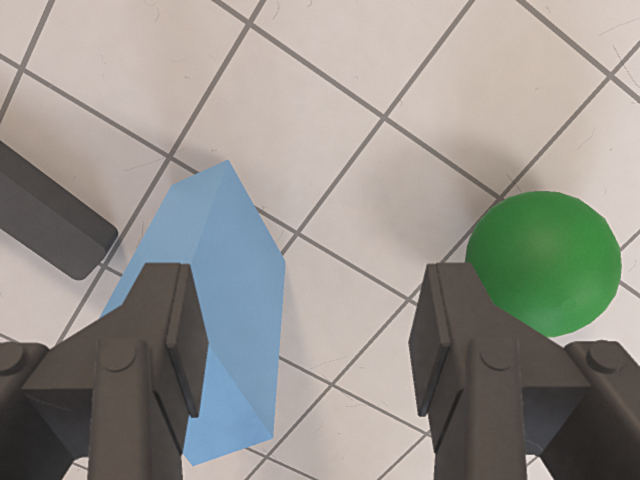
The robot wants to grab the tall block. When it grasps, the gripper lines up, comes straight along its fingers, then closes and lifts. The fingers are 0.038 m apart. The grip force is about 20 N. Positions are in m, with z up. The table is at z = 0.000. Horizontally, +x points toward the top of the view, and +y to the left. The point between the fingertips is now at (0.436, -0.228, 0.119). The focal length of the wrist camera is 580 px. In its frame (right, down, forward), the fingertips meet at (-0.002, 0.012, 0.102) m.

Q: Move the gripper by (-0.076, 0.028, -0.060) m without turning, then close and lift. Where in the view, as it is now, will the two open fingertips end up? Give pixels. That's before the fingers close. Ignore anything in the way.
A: (166, 393) and (282, 392)

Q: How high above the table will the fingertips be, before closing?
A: 0.059 m

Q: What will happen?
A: It slips out as the fingers close.

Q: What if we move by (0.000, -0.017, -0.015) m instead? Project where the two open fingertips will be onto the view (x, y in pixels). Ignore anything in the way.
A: (298, 261) and (488, 261)

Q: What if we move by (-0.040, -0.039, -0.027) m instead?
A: (389, 375) and (540, 375)
